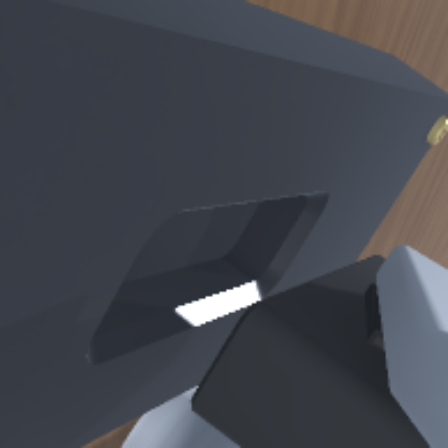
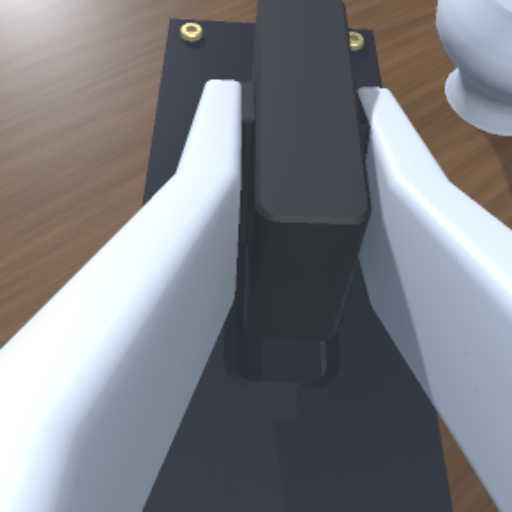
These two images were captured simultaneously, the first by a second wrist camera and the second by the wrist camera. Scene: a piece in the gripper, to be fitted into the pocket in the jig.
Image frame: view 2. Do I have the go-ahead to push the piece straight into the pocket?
Yes. It's lined up and straight, so guide it straight in.
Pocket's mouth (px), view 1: (229, 265)
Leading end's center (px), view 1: (297, 317)
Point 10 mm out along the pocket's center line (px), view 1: (296, 315)
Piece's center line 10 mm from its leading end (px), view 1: (366, 368)
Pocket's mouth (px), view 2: (280, 254)
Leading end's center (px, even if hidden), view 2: (287, 219)
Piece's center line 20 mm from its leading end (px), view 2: (299, 139)
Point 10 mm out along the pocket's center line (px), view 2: (285, 221)
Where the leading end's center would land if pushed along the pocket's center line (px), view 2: (282, 253)
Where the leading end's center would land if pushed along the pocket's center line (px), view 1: (228, 266)
